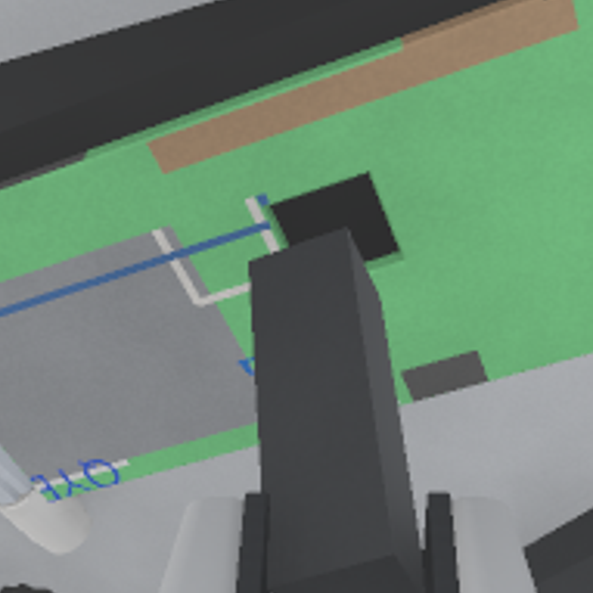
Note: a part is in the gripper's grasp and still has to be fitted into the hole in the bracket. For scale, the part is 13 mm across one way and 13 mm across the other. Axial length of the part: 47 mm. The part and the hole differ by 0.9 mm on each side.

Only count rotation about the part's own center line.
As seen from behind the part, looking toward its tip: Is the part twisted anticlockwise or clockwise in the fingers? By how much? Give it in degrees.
anticlockwise, 20°

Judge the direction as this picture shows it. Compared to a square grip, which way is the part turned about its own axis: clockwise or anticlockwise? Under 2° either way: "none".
anticlockwise

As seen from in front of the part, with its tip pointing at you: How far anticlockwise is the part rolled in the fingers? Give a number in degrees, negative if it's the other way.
-20
